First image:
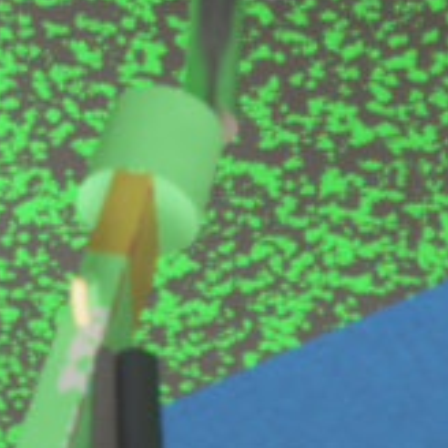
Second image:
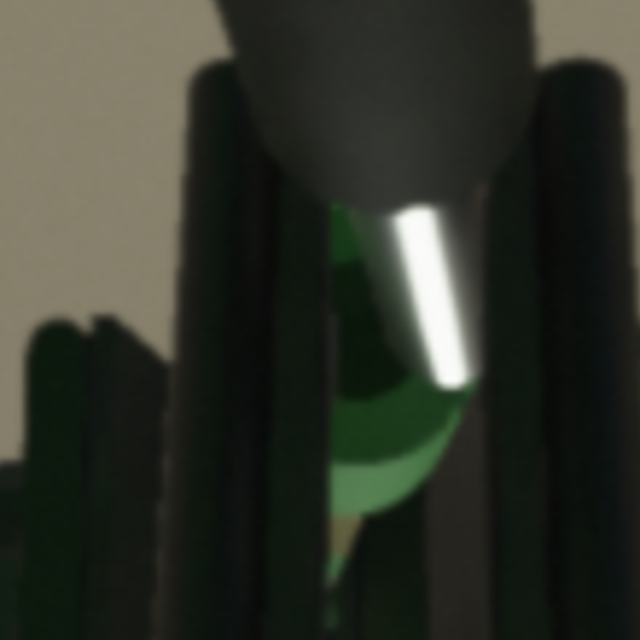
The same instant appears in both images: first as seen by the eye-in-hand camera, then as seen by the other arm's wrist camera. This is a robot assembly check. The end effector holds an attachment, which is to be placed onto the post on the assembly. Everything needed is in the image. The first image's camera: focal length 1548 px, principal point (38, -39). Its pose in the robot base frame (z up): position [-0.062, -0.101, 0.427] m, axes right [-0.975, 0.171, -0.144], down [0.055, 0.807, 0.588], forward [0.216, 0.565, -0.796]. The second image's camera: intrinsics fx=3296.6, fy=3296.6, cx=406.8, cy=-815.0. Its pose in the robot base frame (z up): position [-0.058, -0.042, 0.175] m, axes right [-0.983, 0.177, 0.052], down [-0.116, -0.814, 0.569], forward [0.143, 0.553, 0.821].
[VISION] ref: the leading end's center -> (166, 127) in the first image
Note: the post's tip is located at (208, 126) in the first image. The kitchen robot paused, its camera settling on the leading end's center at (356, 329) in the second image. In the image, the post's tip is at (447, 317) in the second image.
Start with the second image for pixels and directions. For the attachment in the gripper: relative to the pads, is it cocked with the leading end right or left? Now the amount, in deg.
right, 16°
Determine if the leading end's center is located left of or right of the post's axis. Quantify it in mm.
left, 4.0 mm
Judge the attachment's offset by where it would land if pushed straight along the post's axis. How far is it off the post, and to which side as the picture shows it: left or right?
4.0 mm to the left
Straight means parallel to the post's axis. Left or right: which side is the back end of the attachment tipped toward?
Left
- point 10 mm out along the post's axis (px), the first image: (203, 205)
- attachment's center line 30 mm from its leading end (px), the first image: (81, 384)
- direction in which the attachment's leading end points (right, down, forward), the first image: [0.29, -0.60, 0.74]
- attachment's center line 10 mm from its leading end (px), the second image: (338, 382)
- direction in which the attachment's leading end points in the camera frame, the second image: [0.09, -0.53, -0.84]
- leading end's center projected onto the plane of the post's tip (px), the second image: (355, 324)
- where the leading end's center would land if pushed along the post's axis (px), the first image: (166, 120)
